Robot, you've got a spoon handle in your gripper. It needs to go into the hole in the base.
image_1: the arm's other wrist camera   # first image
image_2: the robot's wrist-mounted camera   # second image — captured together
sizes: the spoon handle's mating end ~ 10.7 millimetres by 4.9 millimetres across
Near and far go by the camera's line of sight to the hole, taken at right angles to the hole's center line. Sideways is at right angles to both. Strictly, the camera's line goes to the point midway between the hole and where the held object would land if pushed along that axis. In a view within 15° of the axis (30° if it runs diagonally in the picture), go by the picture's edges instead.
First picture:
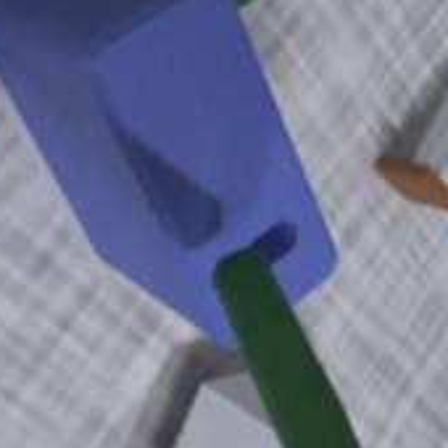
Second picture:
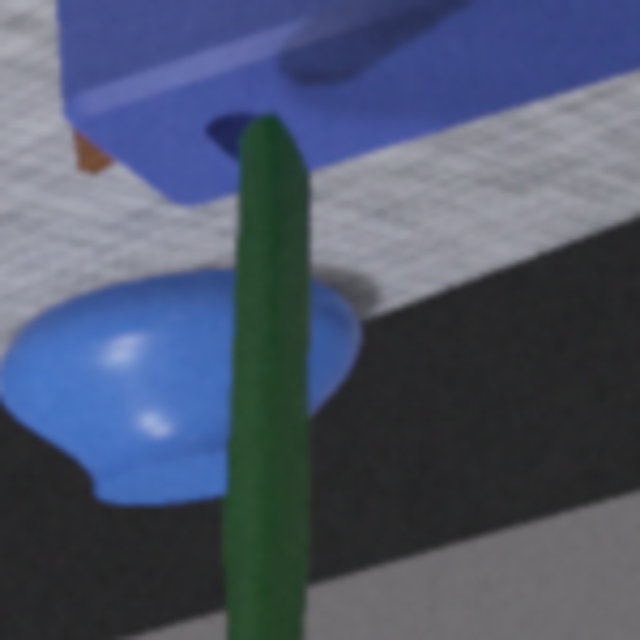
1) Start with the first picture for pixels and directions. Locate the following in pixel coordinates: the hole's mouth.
(270, 247)
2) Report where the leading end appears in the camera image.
(233, 259)
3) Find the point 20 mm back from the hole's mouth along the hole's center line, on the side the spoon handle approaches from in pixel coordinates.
(332, 282)
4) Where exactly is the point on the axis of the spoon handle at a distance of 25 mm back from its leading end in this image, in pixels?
(267, 330)
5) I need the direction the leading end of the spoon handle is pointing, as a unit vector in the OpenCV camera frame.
[-0.35, -0.40, 0.85]
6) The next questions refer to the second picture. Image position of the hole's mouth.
(248, 138)
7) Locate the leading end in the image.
(276, 133)
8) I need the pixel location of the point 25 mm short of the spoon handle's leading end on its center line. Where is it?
(272, 304)
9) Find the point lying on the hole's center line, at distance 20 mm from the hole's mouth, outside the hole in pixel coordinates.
(265, 297)
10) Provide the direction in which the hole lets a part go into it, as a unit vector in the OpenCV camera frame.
[-0.11, -0.88, 0.46]
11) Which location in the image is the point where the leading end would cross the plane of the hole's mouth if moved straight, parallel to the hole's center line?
(270, 81)
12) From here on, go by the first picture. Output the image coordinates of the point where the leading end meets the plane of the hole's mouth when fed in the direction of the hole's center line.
(214, 247)
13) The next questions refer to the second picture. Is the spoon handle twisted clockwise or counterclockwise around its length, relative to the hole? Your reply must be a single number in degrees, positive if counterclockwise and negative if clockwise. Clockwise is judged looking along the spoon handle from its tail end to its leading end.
1
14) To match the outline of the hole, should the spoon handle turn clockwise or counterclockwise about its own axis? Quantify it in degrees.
Clockwise, 1 deg
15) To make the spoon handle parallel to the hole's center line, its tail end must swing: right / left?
Right
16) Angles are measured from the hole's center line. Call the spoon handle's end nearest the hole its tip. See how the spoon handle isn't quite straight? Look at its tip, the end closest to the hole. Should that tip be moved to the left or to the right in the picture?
Left
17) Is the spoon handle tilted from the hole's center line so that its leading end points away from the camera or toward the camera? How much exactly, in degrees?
Away, 19 deg
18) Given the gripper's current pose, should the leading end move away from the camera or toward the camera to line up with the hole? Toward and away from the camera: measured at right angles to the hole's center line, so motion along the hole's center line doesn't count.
Away
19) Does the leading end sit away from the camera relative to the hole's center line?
No
